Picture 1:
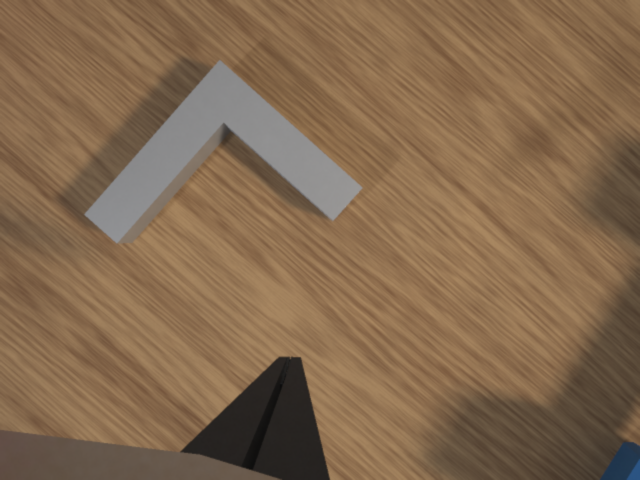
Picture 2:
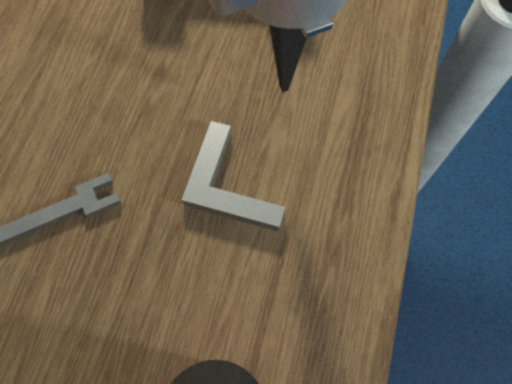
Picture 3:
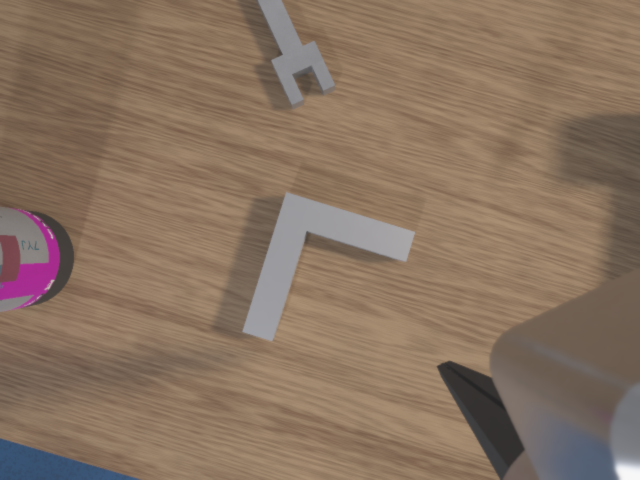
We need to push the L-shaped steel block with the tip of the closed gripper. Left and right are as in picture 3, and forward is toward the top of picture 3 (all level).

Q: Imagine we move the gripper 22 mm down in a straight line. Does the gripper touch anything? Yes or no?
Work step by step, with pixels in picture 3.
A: Path of the gripper's tip: [444, 367] to [431, 355]
Height above the table: 71 mm to 49 mm
Nothing is in the way.
Answer: No
